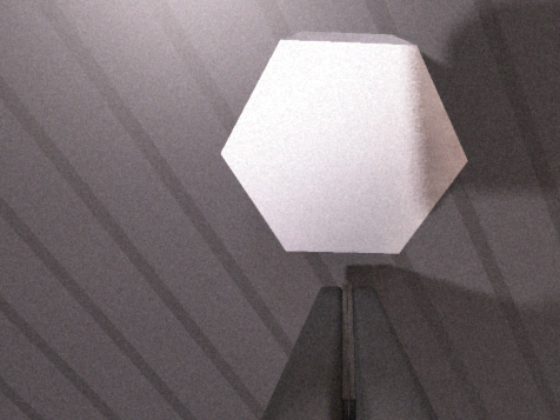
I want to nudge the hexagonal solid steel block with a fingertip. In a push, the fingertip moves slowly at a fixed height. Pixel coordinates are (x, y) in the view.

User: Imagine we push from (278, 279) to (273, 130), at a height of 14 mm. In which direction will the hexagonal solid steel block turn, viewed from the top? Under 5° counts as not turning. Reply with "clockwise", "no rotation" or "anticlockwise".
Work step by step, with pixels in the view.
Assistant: In the view, it goes mostly up.
The center of mass is at (345, 130). Projected to the push's height, it's at (345, 125).
The push's line passes left of the center of mass.
Pushing up, left of the center of mass, turns it clockwise.
Answer: clockwise
